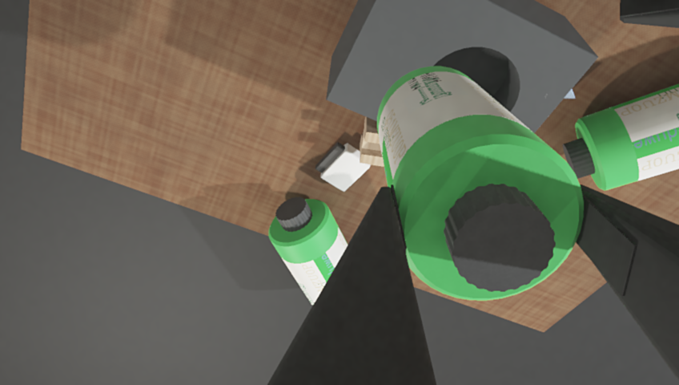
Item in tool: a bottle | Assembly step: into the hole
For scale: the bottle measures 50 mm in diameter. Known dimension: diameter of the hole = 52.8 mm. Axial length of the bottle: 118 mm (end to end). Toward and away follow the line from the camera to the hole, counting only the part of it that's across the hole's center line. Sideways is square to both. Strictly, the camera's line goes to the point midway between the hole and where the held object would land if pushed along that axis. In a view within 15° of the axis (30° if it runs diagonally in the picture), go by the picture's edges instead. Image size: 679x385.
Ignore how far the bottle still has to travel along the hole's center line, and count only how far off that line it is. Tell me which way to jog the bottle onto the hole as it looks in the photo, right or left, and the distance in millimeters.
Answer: Right, 21.1 millimeters
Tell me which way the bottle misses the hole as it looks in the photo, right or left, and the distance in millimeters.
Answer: Left, 21.1 millimeters
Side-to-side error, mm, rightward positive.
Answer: -21.1 mm
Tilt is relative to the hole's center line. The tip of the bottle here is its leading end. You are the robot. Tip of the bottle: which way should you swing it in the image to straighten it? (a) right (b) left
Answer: a
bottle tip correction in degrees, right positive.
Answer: 7
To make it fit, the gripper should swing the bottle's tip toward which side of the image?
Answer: Right
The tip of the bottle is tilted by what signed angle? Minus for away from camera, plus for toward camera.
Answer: -15°
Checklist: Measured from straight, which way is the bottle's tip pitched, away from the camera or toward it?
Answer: The tip is pitched 15° away from the camera.
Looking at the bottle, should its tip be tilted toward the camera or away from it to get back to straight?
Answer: toward
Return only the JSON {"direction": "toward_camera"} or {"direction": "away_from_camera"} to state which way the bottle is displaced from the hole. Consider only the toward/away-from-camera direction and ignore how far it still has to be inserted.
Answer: {"direction": "toward_camera"}
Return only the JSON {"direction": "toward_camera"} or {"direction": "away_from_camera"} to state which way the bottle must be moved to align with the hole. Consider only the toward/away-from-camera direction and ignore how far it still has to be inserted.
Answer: {"direction": "away_from_camera"}
